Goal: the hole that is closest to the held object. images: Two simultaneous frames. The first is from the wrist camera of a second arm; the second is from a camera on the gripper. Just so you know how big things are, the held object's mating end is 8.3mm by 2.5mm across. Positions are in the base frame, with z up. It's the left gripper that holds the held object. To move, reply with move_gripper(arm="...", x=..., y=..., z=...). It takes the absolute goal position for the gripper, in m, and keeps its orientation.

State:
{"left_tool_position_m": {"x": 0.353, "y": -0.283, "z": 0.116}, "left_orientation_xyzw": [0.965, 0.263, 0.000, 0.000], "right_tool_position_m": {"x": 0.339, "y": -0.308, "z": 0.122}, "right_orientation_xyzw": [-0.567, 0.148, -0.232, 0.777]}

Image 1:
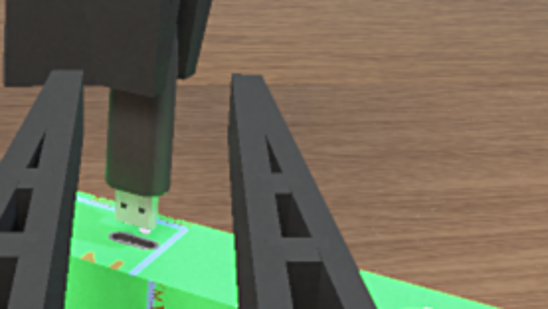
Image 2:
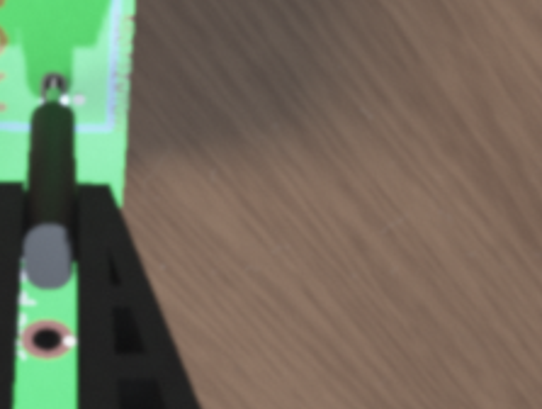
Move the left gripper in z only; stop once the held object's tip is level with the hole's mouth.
move_gripper(arm="left", x=0.353, y=-0.283, z=0.113)
